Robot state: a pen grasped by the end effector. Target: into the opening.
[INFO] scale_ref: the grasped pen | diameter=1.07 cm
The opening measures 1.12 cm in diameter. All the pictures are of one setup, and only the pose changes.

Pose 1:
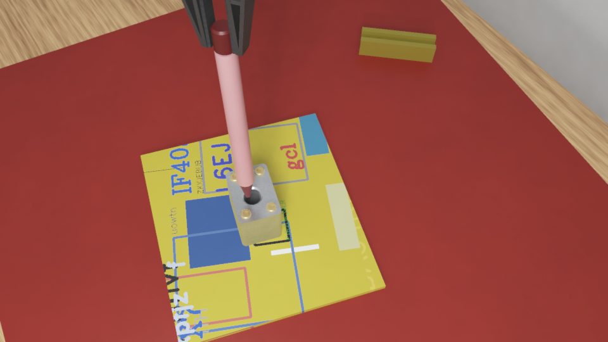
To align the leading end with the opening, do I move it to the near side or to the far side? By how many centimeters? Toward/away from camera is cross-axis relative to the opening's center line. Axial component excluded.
0.47 cm to the far side
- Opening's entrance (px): (252, 195)

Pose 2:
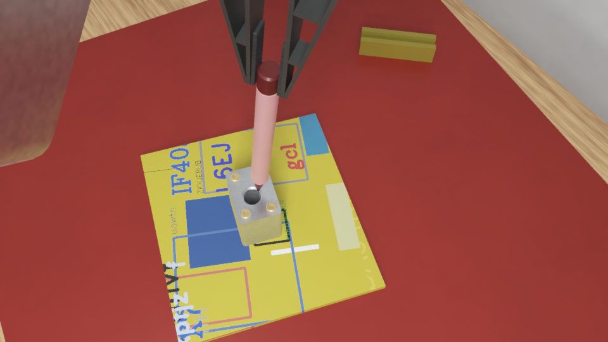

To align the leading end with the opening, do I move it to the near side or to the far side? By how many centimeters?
0.33 cm to the near side
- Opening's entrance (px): (252, 195)

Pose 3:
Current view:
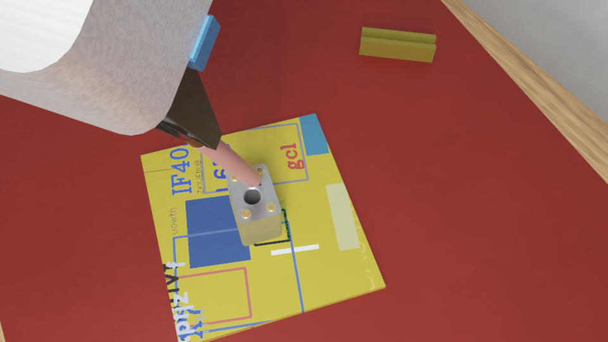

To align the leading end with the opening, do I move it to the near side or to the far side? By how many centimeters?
0.67 cm to the near side
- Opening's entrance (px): (252, 195)
